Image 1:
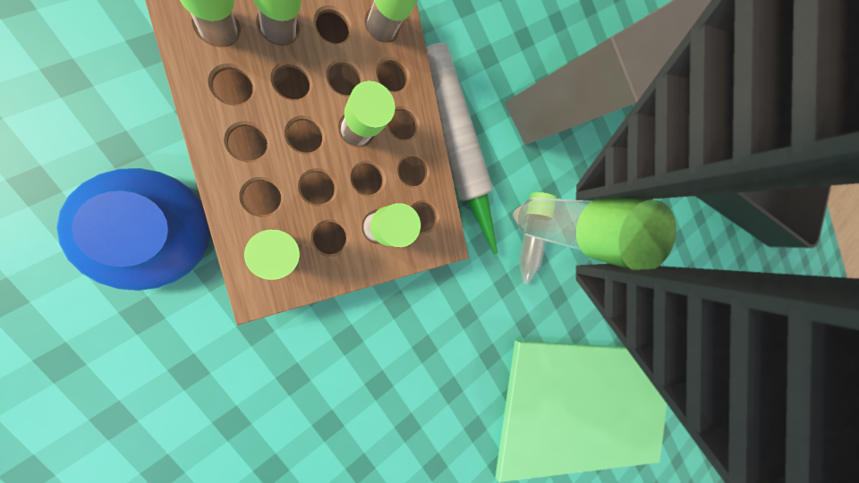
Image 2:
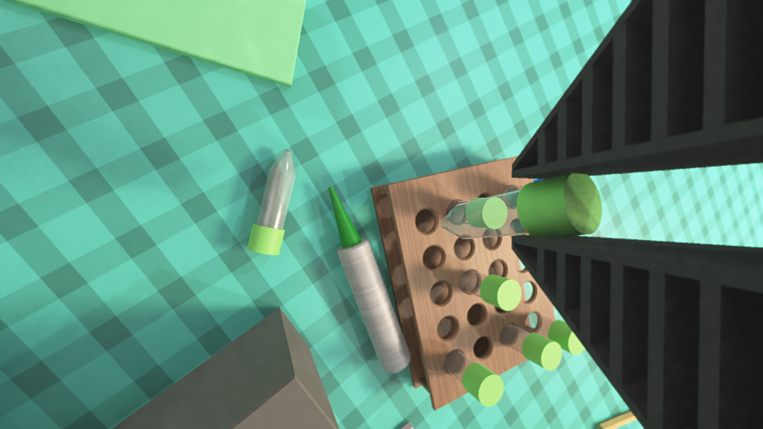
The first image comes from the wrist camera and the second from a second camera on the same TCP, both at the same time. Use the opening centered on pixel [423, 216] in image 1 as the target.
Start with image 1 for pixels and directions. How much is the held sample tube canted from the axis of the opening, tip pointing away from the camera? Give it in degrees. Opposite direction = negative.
6.3
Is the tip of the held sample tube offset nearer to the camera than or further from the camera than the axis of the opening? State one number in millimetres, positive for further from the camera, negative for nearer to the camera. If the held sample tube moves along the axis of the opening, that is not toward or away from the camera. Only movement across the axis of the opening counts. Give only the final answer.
17.2
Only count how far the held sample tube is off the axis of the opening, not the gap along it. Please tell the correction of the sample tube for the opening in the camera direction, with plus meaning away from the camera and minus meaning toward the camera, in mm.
-17.2 mm
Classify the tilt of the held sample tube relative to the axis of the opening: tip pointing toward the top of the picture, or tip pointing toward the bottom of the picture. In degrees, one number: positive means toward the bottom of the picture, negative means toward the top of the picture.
-7.6
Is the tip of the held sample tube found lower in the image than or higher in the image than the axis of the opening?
lower
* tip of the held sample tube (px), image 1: [516, 214]
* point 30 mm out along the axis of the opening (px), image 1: [454, 212]
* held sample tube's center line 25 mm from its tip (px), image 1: [565, 222]
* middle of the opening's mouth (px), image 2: [426, 221]
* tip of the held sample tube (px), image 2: [443, 224]
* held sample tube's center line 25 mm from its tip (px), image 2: [496, 216]
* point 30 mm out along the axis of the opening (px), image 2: [462, 223]
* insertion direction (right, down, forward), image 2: [-0.38, -0.02, 0.93]
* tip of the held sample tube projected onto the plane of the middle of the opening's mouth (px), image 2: [396, 220]
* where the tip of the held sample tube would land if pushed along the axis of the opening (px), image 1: [460, 219]
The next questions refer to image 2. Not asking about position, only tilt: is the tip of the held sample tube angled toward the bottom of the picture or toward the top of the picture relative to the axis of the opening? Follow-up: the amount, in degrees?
8.7 degrees down
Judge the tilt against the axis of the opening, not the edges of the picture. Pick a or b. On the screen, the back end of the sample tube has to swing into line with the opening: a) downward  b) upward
a
